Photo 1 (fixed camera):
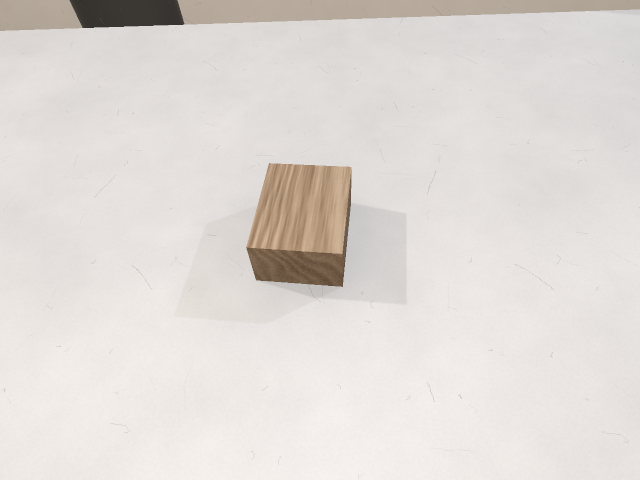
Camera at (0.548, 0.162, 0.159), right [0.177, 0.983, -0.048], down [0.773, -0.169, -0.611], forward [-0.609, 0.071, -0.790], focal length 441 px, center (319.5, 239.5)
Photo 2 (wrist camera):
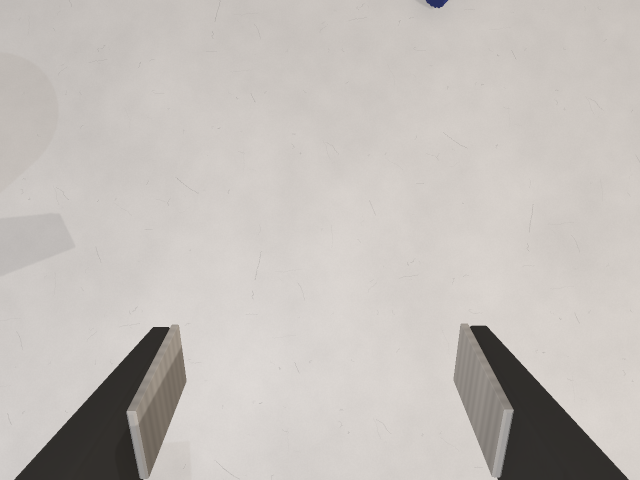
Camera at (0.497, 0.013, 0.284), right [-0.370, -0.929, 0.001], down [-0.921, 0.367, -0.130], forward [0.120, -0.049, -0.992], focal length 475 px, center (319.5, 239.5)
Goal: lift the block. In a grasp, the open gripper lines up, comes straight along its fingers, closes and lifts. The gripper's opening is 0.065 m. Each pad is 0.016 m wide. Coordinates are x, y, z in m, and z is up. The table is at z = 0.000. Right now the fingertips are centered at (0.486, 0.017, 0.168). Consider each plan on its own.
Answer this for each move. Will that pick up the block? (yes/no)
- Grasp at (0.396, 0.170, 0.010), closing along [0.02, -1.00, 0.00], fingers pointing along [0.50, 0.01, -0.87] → no
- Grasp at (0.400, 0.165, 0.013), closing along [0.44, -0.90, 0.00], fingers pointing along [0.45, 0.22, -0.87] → no
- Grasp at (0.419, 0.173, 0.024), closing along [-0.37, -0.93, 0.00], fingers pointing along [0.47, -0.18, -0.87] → yes
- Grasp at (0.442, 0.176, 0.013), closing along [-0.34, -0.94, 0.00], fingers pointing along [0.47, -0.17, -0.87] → yes
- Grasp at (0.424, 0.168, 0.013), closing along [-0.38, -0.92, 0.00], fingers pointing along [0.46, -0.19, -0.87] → yes
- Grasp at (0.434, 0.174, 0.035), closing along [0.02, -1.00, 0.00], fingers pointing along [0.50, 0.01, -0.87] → no
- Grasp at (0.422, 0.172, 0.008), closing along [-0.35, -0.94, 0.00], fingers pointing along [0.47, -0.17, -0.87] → yes
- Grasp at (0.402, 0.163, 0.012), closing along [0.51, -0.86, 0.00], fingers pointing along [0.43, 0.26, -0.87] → no
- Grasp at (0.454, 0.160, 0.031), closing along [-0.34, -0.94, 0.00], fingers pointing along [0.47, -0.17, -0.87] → no
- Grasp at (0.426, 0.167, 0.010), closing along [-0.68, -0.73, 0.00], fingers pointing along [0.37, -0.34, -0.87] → yes
